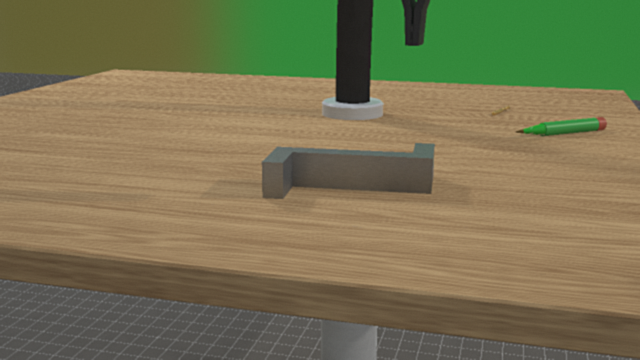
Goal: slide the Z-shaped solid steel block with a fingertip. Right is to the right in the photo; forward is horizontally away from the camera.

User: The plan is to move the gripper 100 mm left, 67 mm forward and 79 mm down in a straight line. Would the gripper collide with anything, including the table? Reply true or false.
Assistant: false
